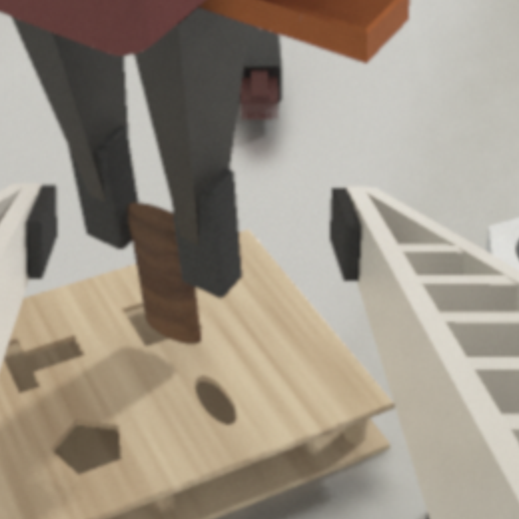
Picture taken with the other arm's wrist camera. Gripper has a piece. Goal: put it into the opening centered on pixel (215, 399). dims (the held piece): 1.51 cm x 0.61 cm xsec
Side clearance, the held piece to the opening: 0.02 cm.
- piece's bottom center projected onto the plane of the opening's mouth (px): (174, 344)
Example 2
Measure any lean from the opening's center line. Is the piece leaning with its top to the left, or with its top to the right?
Top to the left
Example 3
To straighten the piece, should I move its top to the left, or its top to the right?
Top to the right
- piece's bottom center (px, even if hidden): (173, 329)
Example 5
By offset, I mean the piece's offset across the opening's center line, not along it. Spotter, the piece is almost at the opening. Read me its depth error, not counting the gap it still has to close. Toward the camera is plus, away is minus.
-17.2 mm
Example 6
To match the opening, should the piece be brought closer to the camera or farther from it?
Closer
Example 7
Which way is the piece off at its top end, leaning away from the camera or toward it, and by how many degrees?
Toward the camera, 7.0°
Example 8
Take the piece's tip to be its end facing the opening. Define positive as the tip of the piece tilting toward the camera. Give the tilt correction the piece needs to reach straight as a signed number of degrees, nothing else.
7.0
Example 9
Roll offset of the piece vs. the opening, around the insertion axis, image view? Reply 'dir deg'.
ccw 28.8
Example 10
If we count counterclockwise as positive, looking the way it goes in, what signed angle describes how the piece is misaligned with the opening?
28.8°
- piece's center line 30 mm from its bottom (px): (159, 233)
